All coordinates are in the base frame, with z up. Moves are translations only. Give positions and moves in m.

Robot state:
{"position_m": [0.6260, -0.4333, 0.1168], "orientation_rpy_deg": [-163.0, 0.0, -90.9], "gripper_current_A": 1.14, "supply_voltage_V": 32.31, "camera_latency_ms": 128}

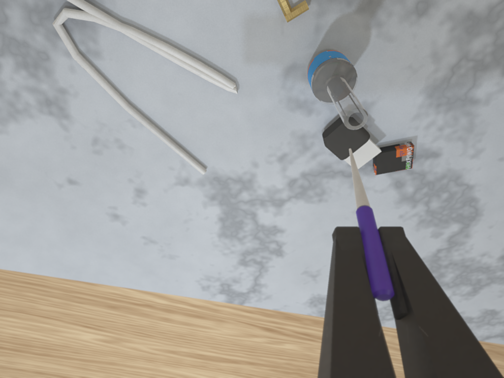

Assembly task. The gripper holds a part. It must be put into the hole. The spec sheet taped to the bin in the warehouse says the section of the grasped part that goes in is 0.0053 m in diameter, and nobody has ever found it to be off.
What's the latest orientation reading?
[-163.0, 0.0, -90.9]
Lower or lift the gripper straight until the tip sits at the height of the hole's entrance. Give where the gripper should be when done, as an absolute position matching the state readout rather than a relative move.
[0.6260, -0.4333, 0.1166]
